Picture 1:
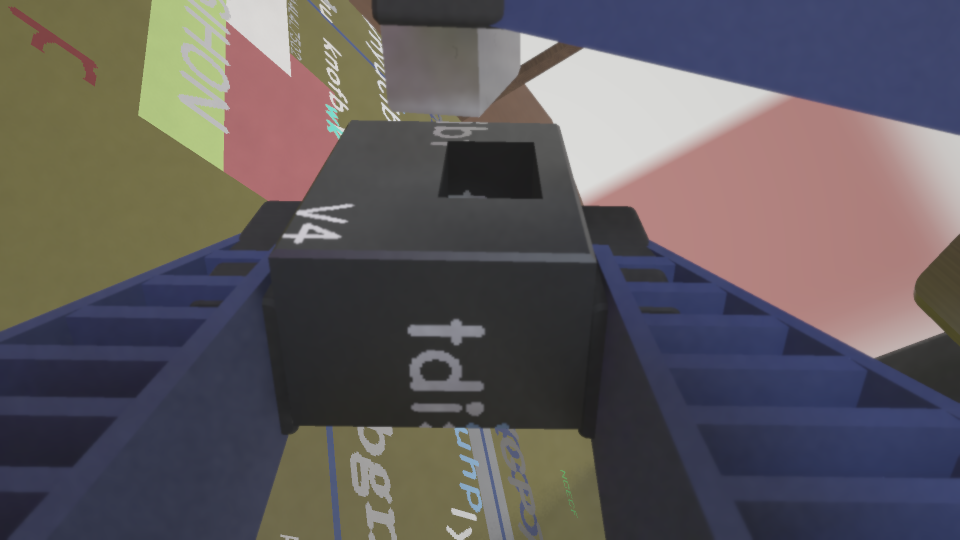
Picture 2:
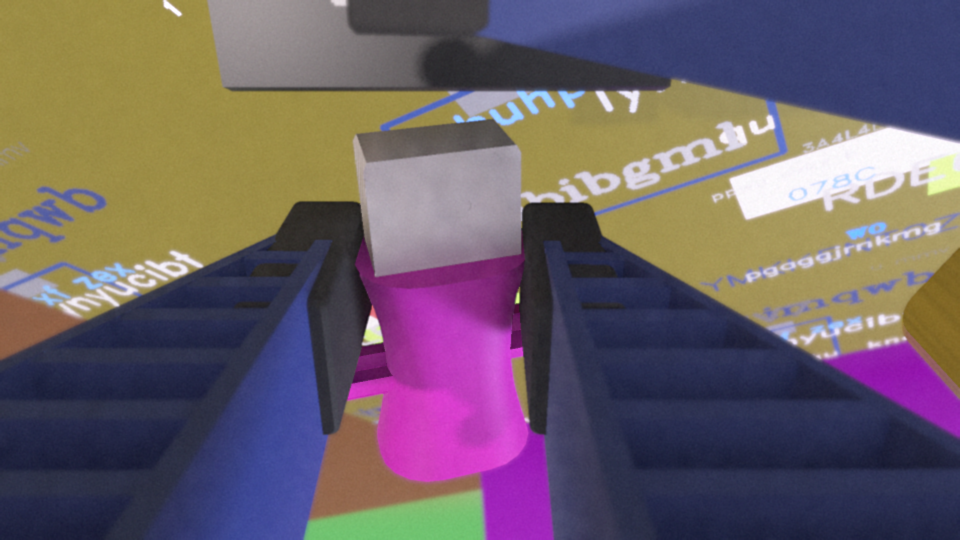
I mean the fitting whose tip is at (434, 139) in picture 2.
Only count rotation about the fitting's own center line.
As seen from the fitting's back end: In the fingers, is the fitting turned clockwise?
Yes

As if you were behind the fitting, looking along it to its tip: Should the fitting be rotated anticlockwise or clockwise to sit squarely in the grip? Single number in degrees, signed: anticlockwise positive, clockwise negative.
15

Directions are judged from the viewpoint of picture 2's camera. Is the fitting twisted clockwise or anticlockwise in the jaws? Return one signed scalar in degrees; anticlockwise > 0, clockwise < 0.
15
